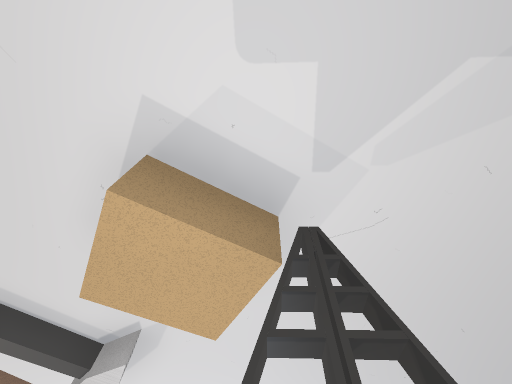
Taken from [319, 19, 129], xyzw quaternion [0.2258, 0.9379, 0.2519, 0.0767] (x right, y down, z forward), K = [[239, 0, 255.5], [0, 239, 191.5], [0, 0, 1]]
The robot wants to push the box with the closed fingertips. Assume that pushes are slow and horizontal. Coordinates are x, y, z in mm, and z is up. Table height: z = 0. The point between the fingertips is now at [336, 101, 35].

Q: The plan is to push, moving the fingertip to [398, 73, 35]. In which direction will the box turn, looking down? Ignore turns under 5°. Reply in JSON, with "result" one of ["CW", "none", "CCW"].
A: {"result": "CCW"}

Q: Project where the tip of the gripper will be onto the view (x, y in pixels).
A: [175, 238]

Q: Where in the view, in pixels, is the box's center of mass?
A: [183, 254]

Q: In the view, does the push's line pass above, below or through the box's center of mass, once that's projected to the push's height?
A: Above it

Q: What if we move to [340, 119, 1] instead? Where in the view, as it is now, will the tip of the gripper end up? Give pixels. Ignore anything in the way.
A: [303, 223]

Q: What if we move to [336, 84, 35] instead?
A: [294, 211]
